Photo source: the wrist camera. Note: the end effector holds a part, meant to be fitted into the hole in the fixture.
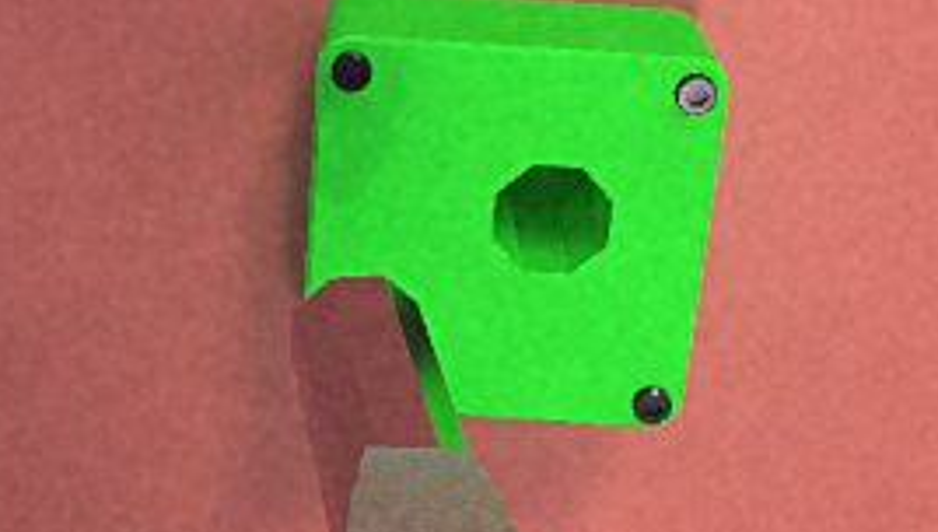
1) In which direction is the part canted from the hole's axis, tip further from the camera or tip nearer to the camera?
Nearer

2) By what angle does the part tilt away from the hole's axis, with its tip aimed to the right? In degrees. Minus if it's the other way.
-11

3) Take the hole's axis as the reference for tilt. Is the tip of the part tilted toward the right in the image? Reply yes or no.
no
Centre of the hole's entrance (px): (551, 220)
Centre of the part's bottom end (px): (353, 328)
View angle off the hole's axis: 25 degrees
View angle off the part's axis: 39 degrees
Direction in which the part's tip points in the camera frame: [-0.18, -0.50, 0.85]
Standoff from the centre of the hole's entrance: 37.4 mm
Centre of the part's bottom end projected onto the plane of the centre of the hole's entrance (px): (361, 219)
